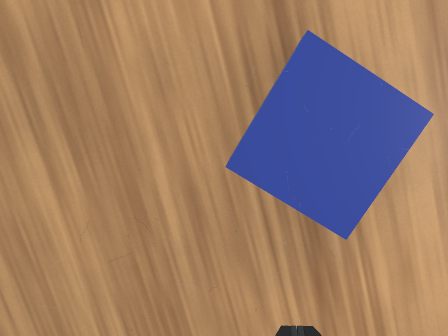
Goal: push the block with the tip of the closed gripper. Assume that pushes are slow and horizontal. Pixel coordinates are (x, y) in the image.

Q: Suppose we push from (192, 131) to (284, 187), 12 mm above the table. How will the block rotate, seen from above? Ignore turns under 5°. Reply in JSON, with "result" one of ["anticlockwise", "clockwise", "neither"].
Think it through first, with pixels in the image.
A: In the image, it goes mostly right.
The center of mass is at (323, 136).
The push's line passes below the center of mass.
Pushing right, below the center of mass, turns it counterclockwise.
Answer: {"result": "anticlockwise"}
